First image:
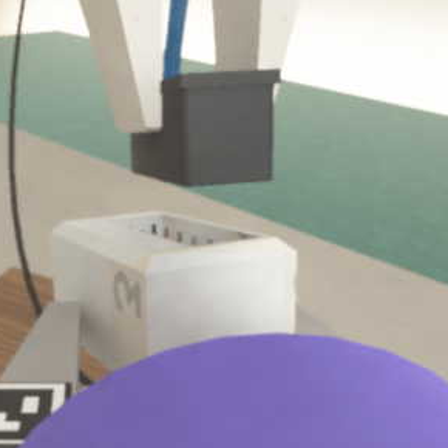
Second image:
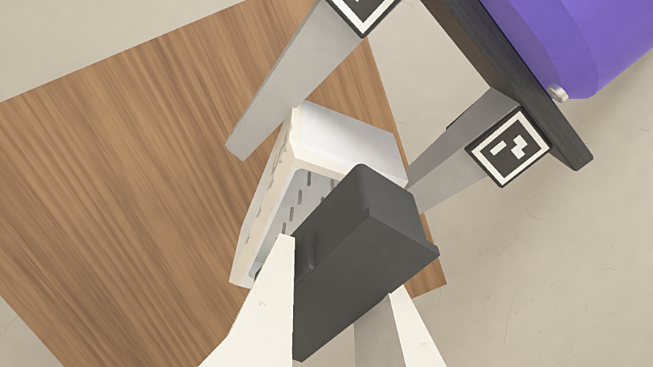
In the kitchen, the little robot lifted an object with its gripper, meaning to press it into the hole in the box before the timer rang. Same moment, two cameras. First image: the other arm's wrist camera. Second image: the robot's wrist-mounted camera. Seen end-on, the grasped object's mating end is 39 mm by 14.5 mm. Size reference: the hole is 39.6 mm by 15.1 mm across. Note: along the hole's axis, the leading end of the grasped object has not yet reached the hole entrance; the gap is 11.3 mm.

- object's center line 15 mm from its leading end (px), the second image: (329, 296)
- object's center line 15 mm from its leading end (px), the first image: (189, 90)

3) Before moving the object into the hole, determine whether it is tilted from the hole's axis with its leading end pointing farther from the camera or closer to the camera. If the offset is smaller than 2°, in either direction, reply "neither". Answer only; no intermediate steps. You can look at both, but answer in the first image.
neither

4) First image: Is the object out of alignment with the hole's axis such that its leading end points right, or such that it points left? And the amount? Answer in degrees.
0°
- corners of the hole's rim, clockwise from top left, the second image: (297, 166), (359, 187), (298, 290), (246, 277)
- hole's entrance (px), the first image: (174, 227)
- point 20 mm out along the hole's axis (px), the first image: (172, 127)

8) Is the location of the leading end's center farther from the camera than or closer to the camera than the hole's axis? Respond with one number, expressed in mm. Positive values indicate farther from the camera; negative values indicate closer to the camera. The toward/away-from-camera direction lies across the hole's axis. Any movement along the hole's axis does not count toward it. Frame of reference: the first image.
-12.1
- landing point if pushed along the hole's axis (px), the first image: (192, 237)
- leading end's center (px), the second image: (328, 238)
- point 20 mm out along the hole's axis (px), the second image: (293, 302)
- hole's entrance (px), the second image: (297, 236)

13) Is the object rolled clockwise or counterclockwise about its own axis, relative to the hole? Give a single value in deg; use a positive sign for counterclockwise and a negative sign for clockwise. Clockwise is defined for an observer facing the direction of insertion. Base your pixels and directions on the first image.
-13

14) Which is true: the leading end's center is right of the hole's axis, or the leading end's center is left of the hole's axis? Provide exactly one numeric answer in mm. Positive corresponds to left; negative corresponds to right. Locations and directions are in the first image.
-3.5
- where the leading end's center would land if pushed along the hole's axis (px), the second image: (327, 204)

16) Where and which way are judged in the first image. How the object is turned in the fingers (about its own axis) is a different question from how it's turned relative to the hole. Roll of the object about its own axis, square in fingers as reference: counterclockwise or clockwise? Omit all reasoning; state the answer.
clockwise
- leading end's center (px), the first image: (191, 176)
